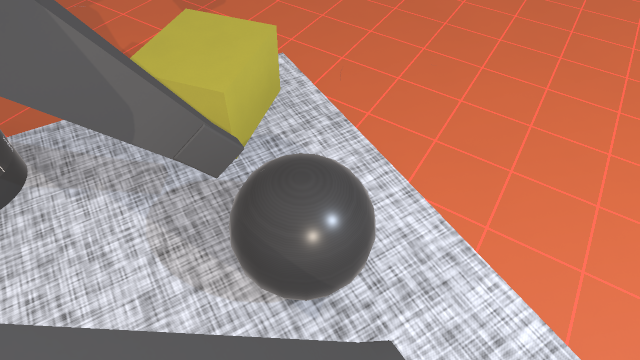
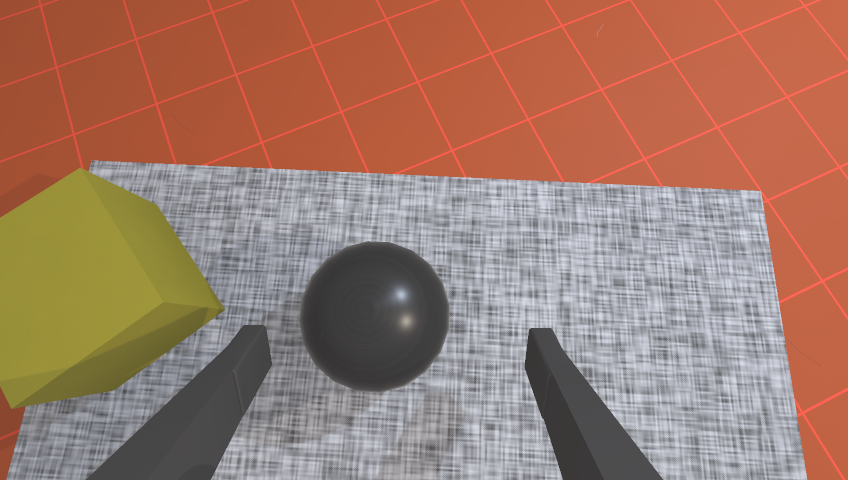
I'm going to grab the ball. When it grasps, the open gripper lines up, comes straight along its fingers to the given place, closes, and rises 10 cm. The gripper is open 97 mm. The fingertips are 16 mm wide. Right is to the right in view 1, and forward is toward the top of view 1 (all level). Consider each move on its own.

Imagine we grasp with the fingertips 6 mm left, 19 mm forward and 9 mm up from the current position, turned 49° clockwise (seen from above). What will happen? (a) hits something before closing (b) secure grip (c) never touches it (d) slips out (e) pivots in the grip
d

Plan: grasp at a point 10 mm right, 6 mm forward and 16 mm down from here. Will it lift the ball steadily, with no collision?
Yes.

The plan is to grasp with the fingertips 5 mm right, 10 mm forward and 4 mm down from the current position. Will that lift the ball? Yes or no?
Yes

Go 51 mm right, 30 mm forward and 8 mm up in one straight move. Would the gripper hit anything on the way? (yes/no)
no

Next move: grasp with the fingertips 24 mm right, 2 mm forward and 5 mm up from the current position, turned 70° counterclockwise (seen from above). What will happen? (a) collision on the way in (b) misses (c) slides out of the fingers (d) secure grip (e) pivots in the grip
c

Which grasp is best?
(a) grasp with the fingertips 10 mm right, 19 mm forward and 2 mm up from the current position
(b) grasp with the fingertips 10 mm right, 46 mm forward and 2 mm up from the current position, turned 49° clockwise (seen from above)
(a)

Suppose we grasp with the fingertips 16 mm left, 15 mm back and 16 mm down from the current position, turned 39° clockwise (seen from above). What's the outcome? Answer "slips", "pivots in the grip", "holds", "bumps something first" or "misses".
bumps something first

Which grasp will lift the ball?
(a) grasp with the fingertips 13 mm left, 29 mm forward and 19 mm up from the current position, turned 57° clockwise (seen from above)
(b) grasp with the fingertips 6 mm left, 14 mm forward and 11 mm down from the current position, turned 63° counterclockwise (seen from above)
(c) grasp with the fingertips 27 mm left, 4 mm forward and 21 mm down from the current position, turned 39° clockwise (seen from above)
(b)

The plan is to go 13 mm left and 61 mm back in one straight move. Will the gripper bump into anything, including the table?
No.

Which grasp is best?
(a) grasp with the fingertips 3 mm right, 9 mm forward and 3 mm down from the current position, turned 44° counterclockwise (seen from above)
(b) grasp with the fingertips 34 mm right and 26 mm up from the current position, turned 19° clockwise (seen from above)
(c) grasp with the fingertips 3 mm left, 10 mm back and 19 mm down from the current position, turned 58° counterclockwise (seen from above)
(a)
